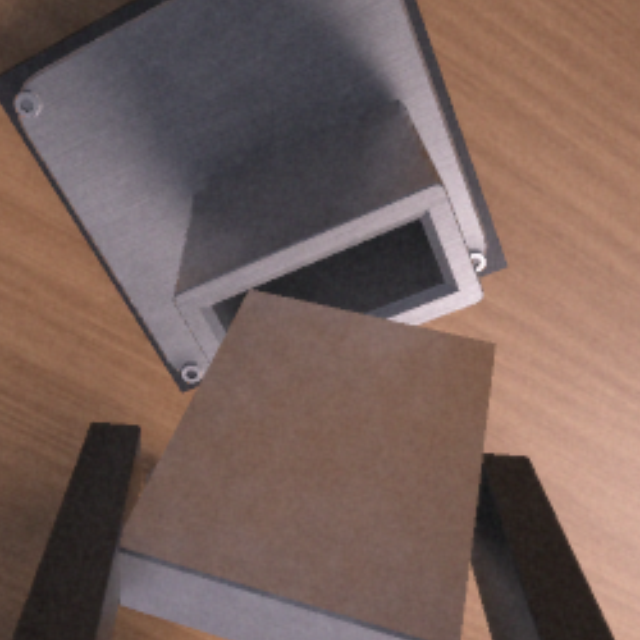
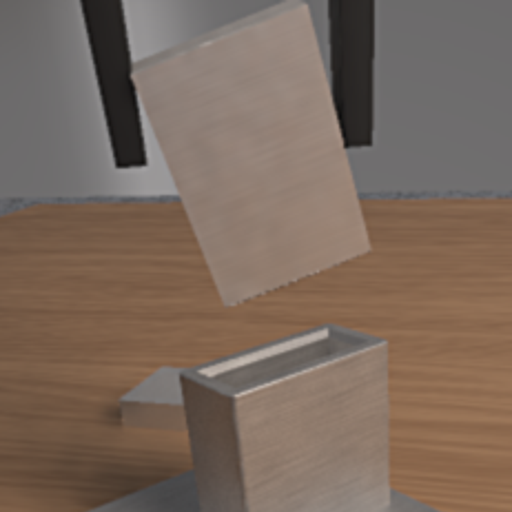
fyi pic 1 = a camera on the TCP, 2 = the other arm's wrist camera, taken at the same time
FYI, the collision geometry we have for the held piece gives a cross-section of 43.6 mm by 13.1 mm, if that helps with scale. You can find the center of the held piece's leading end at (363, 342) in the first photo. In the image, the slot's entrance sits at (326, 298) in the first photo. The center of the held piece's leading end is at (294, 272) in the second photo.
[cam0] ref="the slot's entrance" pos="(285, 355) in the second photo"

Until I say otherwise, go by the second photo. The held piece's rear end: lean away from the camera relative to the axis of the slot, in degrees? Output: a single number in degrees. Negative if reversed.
-10

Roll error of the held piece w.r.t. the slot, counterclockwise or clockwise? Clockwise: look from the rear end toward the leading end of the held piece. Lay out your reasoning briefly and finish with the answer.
Across its leading end, its midline runs from (224, 299) to (364, 245)
Matched to the slot, that would run from (238, 310) to (346, 236)
So it's rolled about 30° clockwise
Answer: clockwise

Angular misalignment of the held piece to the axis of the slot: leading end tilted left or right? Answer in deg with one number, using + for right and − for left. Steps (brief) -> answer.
Leading end at (294, 272)
50 mm back along its center line: (231, 85)
If it were straight, that would be at (279, 70)
The difference has a component of 48.3 px left
At about 4.02 px/mm, that's 48.3 / 4.02 = 12.0 mm
Its rear end leans asin(12.0 / 50) = 14° that way, so its leading end points right
Answer: 14

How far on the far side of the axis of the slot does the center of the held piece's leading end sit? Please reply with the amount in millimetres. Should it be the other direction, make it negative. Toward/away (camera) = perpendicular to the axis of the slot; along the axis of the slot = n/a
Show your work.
The second photo: leading end at (294, 272), slot at (285, 355)
The first photo: leading end at (363, 342), slot at (326, 298)
Let g be the gap along the axis, d the offset away from the second photo's camera, and s the offset to the right in the second photo
s ≈ 4.3 mm
In the second photo it looks 23.0 mm out along the axis: 0.94 g + 0.33 d = 23.0
In the first photo it looks 8.8 mm out along the axis: 0.48 g - 0.82 d + 0.31 s = 8.8
Solving: g = 22.9 mm, d = 4.3 mm
Answer: 4.3
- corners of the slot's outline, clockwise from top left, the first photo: (210, 309), (421, 221), (447, 286), (242, 366)
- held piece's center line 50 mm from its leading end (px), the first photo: (295, 558)
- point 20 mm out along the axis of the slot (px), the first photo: (332, 349)
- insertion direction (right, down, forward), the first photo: [0.06, -0.55, 0.83]
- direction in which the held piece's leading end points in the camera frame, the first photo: [0.32, -0.61, 0.72]
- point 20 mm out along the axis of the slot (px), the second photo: (280, 287)
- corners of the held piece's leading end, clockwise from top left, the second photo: (222, 291), (359, 238), (369, 252), (227, 307)
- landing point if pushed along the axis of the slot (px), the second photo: (300, 349)
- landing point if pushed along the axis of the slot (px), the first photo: (352, 284)

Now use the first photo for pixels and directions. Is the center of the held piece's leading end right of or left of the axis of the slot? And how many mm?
right, 5.7 mm
